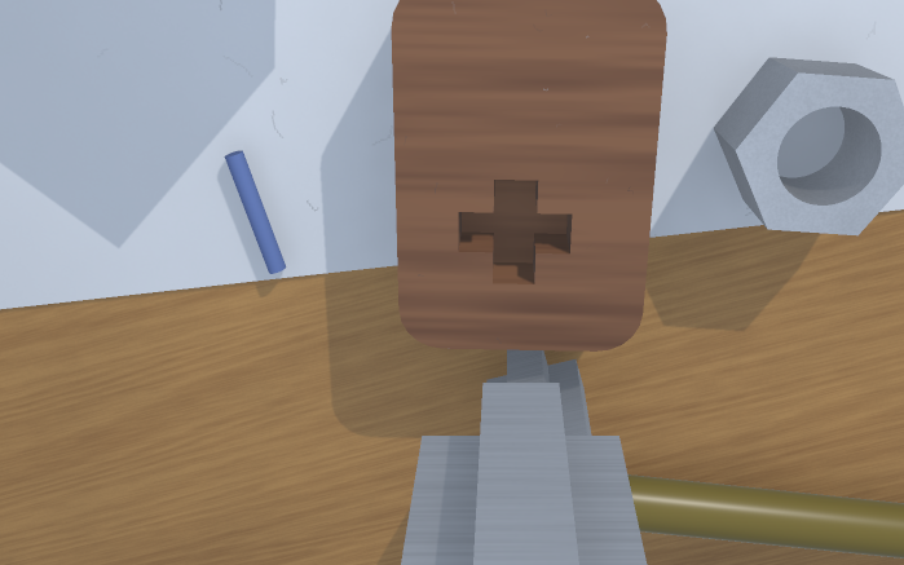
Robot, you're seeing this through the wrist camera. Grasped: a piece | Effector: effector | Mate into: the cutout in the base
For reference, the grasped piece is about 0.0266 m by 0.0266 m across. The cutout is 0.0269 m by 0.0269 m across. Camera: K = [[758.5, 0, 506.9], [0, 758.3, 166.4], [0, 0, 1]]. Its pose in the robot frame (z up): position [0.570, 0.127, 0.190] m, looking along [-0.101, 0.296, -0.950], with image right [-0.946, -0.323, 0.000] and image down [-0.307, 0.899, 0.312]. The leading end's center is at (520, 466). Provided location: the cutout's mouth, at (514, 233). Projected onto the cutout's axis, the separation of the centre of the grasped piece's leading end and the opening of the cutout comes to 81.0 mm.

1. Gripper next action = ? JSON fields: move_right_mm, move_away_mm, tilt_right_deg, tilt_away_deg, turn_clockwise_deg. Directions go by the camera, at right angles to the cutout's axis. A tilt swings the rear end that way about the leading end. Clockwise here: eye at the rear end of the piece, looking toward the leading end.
{"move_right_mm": 0.0, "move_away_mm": 0.1, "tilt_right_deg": 0, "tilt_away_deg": 0, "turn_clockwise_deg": 1}

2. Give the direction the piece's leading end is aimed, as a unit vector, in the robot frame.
[0.00, 0.00, -1.00]

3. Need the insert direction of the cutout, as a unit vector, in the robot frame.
[0.00, 0.00, -1.00]

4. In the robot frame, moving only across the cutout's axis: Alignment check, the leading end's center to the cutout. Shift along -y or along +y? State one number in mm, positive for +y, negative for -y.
0.1

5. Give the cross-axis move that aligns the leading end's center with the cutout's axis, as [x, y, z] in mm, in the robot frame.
[0.0, 0.1, 0.0]

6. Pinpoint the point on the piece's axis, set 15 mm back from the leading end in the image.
(522, 553)

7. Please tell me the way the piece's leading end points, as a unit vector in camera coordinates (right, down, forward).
[0.00, -0.31, 0.95]

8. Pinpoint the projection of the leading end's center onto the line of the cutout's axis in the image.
(520, 466)

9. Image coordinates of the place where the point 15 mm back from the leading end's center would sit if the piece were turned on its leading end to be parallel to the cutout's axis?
(522, 553)

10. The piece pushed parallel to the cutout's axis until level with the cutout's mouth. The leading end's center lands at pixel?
(514, 232)
